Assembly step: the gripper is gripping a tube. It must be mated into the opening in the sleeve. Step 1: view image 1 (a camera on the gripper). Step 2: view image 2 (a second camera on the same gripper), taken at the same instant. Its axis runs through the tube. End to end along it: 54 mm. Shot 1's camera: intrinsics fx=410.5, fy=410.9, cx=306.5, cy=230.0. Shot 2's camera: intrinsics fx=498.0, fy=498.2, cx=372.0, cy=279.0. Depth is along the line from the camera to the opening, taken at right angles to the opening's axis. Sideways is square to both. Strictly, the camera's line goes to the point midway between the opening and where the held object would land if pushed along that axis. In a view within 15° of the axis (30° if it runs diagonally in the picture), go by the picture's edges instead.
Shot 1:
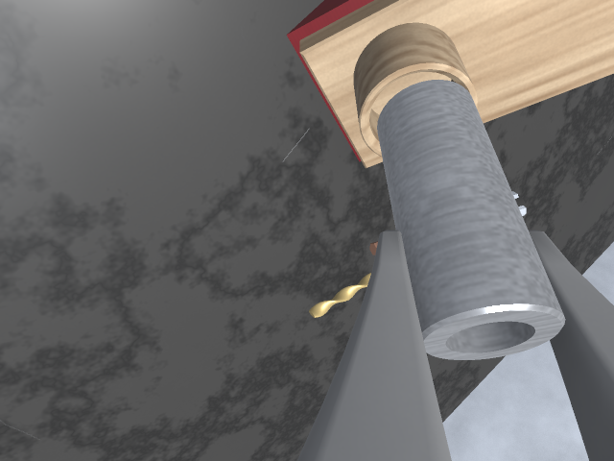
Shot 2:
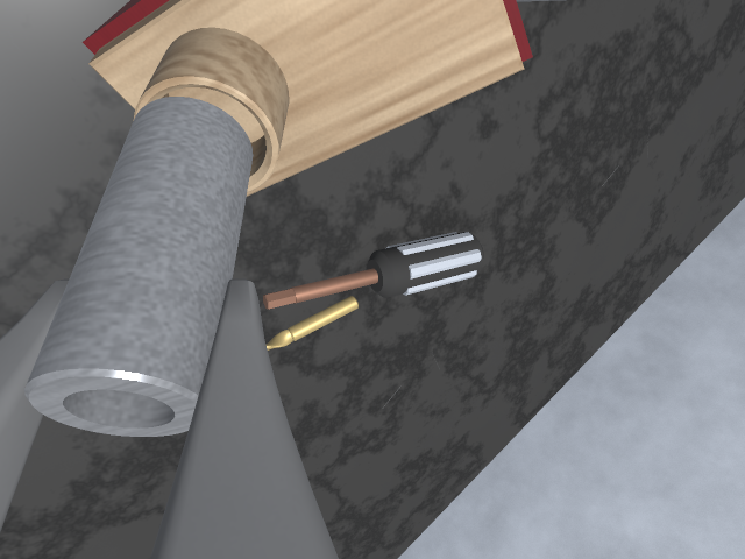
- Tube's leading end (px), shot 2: (194, 147)
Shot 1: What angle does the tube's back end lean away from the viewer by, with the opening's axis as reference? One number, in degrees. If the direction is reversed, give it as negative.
4.0
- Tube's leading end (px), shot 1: (424, 121)
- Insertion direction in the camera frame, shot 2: [0.00, -0.77, 0.64]
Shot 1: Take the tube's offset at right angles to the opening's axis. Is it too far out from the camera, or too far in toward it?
Too far in toward the camera, 3.8 mm.
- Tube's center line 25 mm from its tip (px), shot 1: (448, 201)
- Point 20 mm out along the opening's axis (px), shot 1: (432, 171)
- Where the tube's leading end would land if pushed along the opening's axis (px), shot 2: (201, 127)
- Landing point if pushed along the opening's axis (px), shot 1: (419, 104)
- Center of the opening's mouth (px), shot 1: (417, 118)
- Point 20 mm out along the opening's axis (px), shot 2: (185, 208)
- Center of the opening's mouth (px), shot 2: (207, 143)
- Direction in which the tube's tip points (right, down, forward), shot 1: [-0.03, -0.81, 0.58]
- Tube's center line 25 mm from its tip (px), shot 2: (166, 244)
